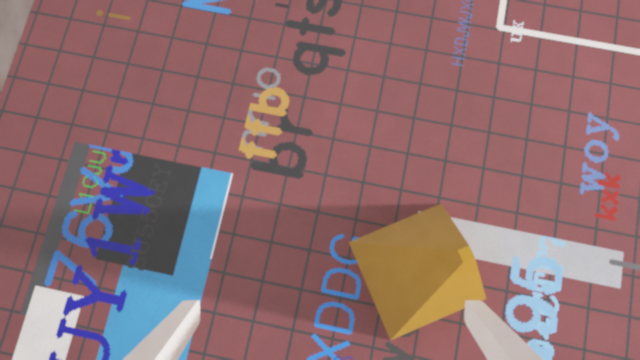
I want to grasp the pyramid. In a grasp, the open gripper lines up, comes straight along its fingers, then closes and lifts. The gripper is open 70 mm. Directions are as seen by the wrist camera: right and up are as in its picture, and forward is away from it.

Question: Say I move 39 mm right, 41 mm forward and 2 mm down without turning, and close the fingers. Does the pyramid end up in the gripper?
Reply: Yes.

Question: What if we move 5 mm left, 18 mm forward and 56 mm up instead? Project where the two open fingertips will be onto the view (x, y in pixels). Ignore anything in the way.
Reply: [196, 106] and [431, 104]

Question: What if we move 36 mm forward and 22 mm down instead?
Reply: [224, 349] and [435, 349]

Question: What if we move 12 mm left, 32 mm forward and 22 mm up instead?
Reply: [184, 218] and [400, 217]

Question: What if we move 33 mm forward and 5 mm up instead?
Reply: [222, 270] and [437, 270]

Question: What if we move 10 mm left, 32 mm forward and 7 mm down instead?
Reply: [191, 308] and [407, 308]

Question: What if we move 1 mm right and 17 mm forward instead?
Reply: [216, 295] and [451, 295]
